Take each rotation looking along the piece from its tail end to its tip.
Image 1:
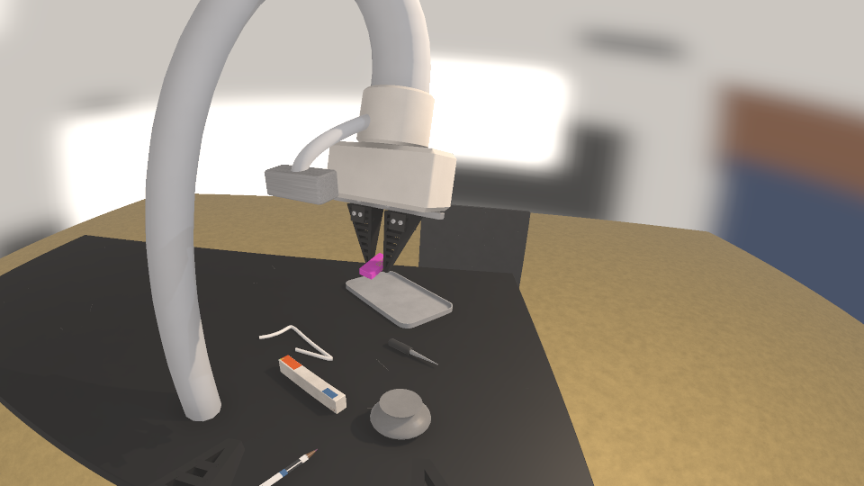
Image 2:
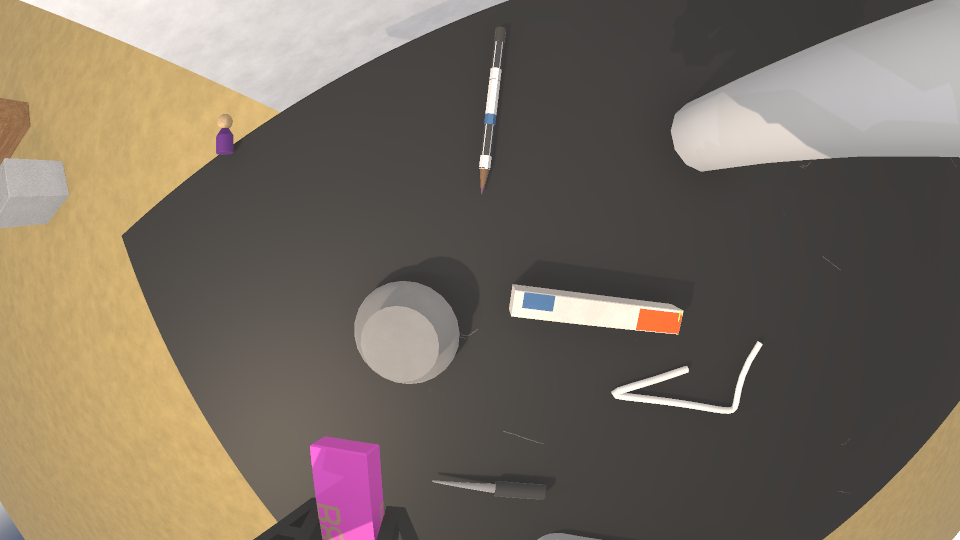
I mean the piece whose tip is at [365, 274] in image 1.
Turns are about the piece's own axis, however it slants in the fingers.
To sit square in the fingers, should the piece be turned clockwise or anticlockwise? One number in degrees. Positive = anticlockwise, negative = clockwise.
-9.7
